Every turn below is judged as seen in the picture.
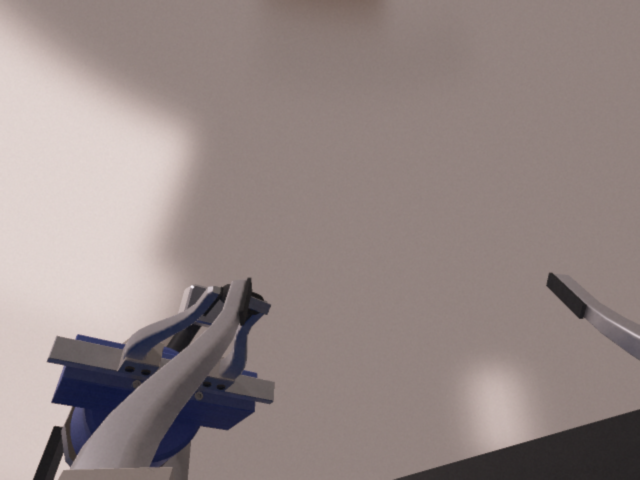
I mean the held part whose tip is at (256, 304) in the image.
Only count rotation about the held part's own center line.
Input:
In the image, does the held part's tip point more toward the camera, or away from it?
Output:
toward
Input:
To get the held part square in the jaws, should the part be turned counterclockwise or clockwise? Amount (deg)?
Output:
counterclockwise, 5°
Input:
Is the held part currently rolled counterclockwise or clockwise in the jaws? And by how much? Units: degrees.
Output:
clockwise, 5°
